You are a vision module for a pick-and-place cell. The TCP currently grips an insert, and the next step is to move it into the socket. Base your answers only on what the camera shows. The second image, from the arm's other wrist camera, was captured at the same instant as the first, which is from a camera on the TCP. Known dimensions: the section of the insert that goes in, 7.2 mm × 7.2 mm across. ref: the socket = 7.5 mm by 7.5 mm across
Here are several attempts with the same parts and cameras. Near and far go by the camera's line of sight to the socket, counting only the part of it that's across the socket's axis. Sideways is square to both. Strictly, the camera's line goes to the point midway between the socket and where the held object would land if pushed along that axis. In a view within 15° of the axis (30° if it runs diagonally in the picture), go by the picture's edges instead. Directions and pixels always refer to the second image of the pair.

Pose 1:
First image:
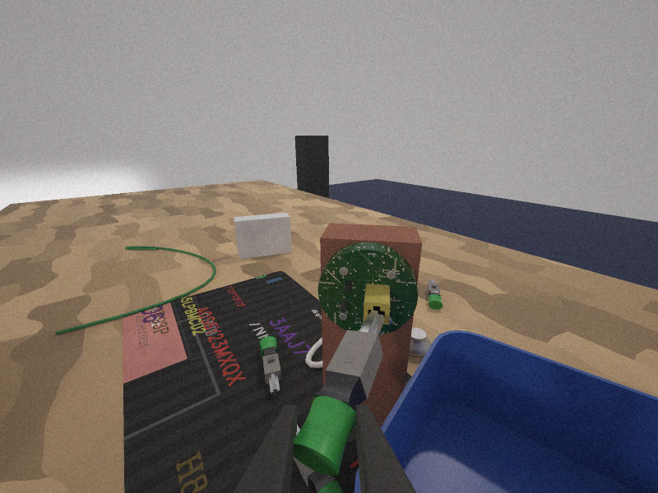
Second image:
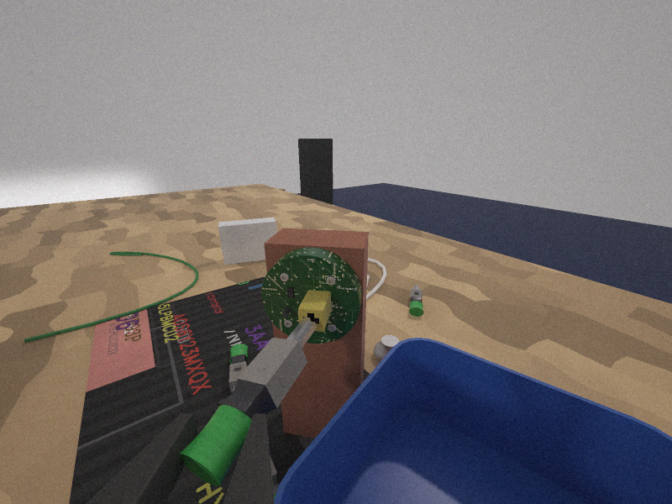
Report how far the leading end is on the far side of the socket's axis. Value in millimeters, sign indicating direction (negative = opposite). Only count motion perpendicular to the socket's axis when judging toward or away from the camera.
0
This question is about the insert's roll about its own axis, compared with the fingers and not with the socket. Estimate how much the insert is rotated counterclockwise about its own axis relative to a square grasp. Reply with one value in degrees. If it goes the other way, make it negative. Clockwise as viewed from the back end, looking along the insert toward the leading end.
17
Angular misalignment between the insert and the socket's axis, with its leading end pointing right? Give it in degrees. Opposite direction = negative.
11
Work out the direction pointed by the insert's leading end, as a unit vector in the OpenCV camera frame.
[0.42, -0.46, 0.79]
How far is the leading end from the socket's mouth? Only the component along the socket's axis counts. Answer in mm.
3 mm

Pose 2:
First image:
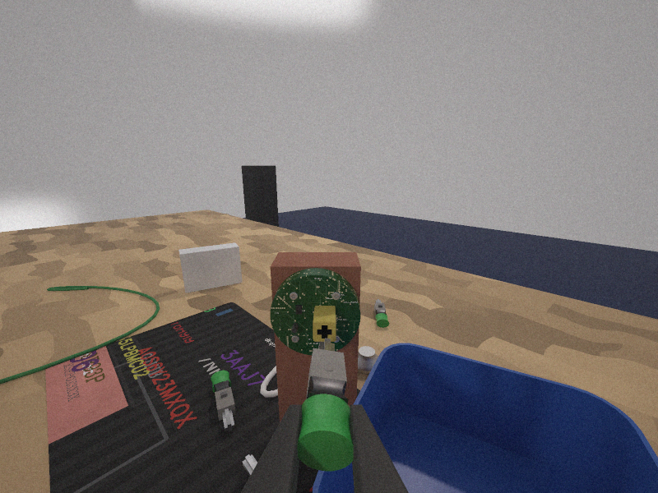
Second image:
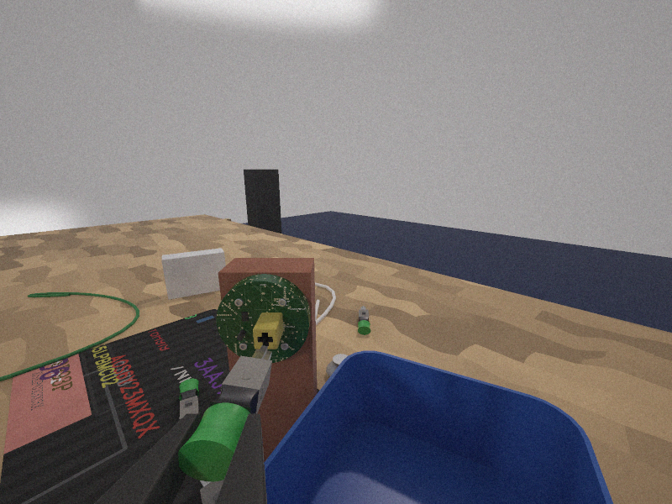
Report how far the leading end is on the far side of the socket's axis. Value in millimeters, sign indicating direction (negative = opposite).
2
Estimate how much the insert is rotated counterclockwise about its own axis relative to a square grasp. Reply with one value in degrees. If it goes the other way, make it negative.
-9
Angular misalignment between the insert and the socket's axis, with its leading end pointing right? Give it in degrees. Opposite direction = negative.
3
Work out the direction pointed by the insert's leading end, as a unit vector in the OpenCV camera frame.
[0.00, -0.12, 0.99]
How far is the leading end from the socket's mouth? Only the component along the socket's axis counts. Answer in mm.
7 mm

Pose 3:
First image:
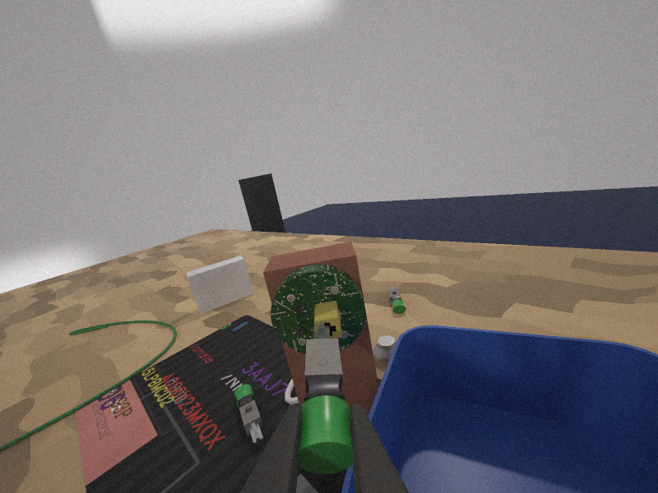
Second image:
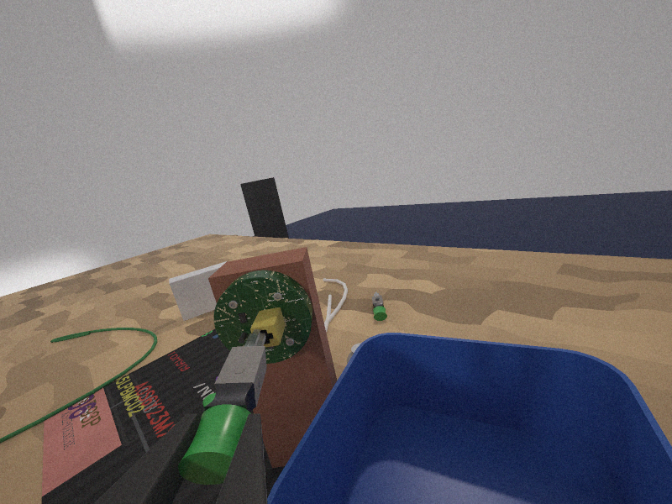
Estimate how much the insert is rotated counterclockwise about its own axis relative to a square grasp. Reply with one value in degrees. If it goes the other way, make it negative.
0
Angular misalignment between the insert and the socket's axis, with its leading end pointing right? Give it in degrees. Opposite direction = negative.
-2
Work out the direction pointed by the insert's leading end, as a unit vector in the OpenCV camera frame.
[-0.05, -0.30, 0.95]
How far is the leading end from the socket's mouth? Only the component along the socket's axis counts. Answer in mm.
1 mm

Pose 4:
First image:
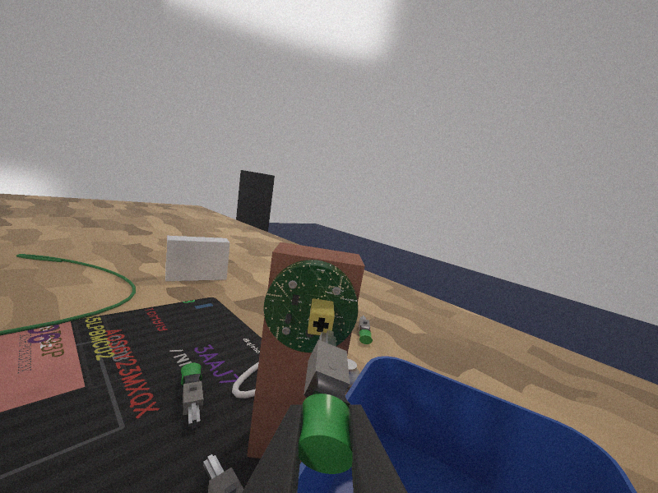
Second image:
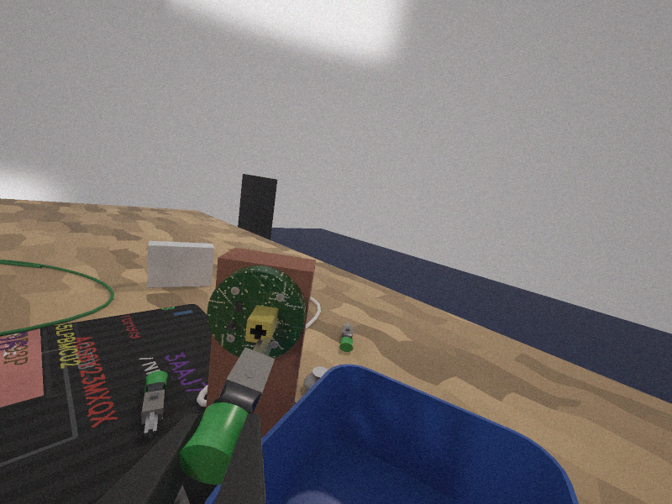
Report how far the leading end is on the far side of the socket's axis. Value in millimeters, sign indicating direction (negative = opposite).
3
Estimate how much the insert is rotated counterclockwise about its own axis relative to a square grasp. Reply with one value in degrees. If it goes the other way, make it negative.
-24
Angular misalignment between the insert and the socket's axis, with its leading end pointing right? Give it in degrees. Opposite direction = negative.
1
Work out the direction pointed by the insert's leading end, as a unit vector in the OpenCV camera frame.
[0.01, -0.21, 0.98]
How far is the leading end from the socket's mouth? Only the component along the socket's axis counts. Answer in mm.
2 mm
